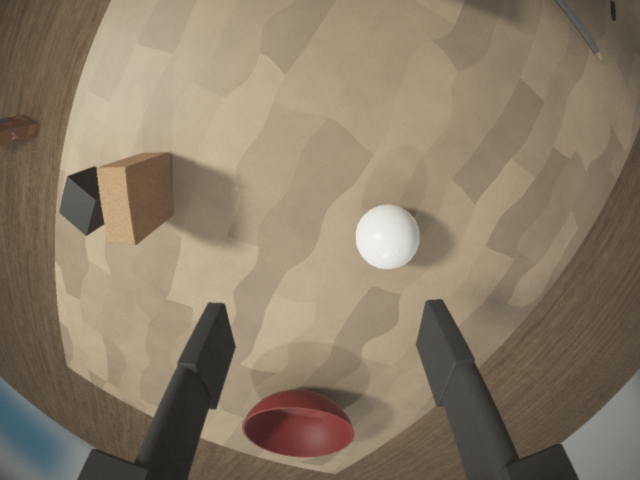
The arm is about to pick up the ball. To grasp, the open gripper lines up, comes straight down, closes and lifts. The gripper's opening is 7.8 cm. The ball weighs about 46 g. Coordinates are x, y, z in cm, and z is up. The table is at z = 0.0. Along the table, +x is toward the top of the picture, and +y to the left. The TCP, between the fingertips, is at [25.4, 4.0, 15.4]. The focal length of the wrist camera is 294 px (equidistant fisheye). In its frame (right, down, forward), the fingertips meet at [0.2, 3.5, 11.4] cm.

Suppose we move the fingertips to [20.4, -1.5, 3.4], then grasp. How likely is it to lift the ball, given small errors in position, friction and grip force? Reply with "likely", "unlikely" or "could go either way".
unlikely

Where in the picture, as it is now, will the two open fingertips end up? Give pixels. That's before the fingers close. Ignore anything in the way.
[342, 279] and [431, 276]

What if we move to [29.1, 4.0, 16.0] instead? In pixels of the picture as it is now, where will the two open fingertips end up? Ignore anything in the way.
[209, 253] and [443, 249]

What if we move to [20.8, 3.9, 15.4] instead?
[251, 392] and [404, 390]

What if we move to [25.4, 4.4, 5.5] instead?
[262, 233] and [374, 231]

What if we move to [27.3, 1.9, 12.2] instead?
[288, 252] and [449, 249]

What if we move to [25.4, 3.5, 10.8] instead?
[262, 271] and [406, 269]

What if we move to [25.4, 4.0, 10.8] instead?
[252, 271] and [396, 269]

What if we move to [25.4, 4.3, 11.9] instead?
[244, 282] and [397, 280]

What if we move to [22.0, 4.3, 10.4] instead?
[255, 316] and [383, 314]
